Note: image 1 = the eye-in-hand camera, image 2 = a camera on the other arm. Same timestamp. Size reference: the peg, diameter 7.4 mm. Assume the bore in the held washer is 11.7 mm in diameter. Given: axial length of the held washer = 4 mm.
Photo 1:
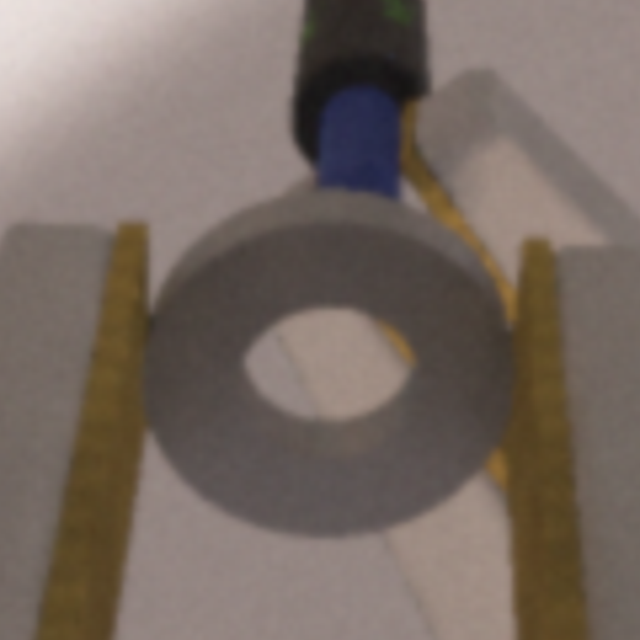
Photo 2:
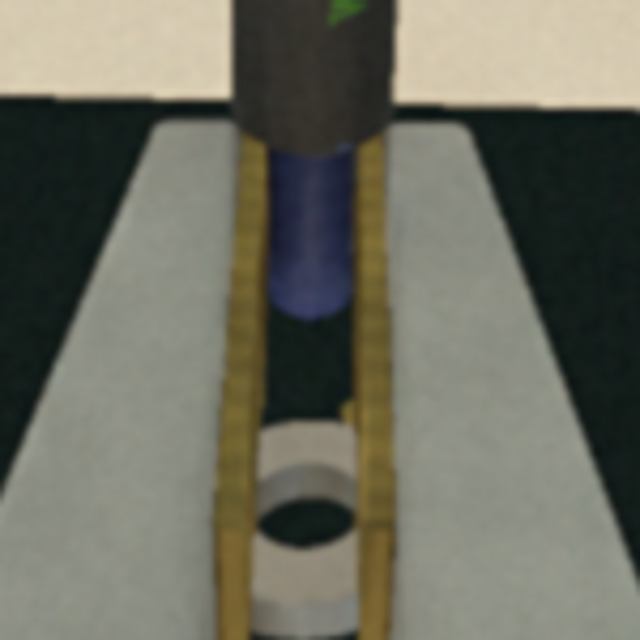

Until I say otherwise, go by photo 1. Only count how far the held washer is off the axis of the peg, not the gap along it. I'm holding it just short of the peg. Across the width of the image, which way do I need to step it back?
To the right.
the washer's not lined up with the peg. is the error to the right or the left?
to the left
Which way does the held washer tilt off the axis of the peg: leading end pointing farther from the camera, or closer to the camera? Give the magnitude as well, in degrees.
7.0 degrees closer
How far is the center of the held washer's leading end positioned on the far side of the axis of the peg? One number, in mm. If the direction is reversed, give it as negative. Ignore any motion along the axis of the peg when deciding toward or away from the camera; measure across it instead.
-2.4
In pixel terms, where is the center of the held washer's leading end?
(329,347)
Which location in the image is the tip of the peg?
(359,206)
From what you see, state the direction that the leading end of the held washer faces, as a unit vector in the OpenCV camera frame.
[-0.05, -0.36, 0.93]
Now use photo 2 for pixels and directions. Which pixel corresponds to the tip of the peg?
(310,294)
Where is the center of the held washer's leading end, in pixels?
(306,504)
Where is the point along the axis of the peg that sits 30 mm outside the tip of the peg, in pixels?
(306,529)
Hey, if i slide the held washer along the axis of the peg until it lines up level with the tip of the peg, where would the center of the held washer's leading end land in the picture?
(310,271)
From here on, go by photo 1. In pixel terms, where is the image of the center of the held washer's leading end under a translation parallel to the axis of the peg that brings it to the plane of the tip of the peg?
(339,178)
